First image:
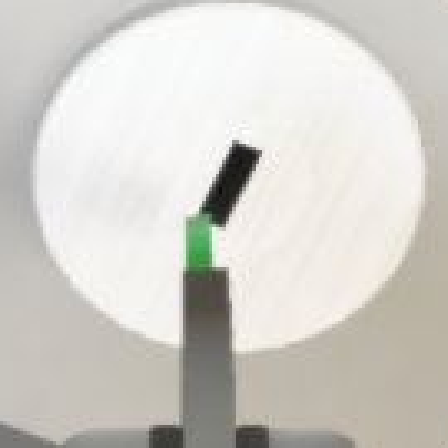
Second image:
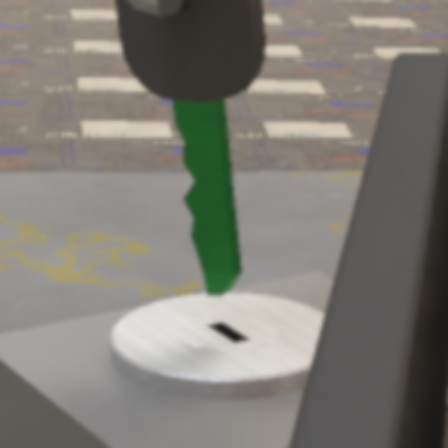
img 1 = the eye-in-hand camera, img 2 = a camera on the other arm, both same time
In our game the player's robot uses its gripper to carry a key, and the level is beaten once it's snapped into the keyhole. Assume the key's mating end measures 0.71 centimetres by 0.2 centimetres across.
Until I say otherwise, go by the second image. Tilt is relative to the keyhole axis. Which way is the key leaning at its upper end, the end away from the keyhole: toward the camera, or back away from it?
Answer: Back away from it

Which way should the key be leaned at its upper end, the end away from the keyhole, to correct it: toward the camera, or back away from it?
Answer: Toward the camera

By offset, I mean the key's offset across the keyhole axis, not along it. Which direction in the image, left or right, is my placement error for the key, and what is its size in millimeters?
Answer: Left, 1 mm

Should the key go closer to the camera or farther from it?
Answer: Farther

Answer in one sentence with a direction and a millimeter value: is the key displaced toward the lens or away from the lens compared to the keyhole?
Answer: It is displaced 2 mm toward the lens.

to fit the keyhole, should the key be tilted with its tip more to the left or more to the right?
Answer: left

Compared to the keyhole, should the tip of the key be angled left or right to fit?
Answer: Left.

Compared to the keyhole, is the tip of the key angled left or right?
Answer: Right.
